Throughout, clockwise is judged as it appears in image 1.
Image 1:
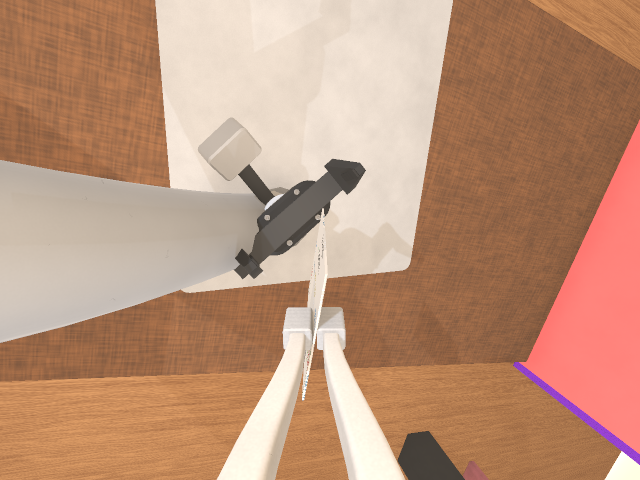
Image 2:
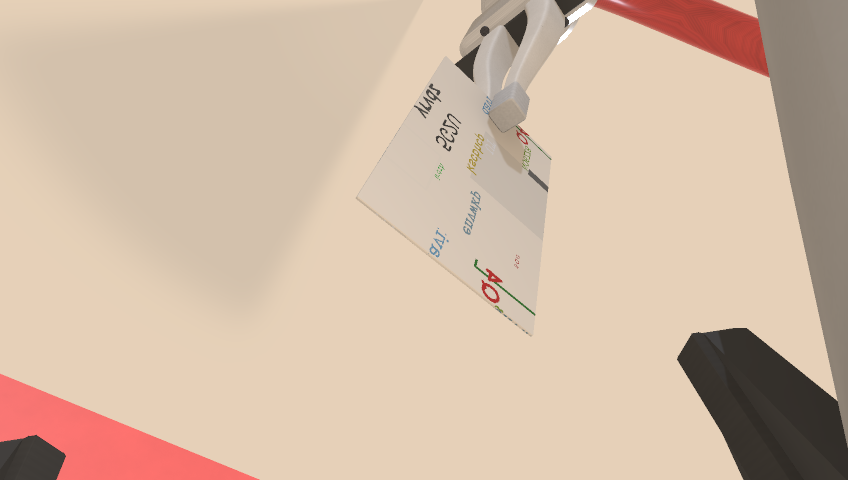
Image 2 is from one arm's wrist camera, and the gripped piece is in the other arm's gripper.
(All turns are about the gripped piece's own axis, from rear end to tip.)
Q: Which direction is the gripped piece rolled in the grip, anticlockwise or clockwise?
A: clockwise
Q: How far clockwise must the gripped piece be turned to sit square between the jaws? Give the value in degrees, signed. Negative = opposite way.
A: -9
